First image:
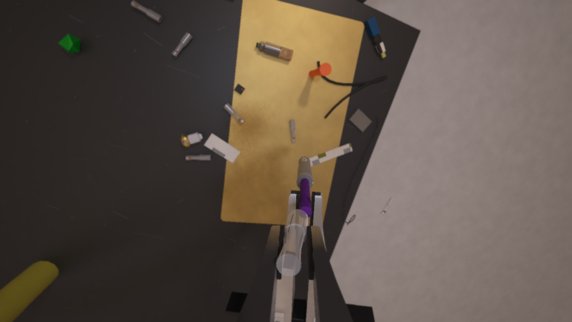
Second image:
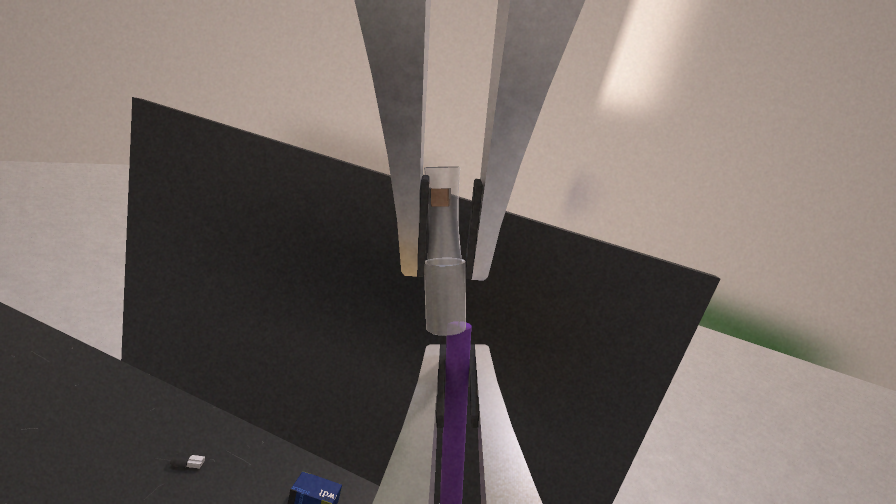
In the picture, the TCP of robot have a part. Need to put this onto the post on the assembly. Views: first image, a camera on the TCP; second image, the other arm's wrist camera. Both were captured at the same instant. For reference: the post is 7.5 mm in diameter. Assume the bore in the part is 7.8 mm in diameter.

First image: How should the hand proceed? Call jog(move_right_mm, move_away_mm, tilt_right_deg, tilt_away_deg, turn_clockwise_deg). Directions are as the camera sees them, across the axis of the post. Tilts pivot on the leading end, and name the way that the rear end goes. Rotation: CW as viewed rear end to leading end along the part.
jog(4.1, -3.7, 4, 0, 0)
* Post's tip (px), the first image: (305, 212)
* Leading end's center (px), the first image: (298, 218)
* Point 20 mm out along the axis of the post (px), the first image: (305, 227)
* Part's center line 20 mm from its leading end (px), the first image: (294, 234)
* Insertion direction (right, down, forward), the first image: [0.05, -0.18, 0.98]
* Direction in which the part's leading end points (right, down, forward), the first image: [0.11, -0.18, 0.98]
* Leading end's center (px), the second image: (446, 328)
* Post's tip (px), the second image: (459, 325)
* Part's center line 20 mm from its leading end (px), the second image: (444, 262)
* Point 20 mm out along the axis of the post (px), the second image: (462, 262)
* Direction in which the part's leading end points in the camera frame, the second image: [0.02, 0.98, 0.19]
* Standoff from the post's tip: 0.05 cm
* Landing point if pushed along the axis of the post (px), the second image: (446, 329)
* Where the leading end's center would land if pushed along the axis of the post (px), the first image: (298, 218)
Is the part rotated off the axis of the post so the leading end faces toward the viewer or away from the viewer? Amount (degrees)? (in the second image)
0.1 deg away
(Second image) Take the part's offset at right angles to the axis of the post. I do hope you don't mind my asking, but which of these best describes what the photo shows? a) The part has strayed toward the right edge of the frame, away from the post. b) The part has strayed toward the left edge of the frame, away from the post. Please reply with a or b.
b
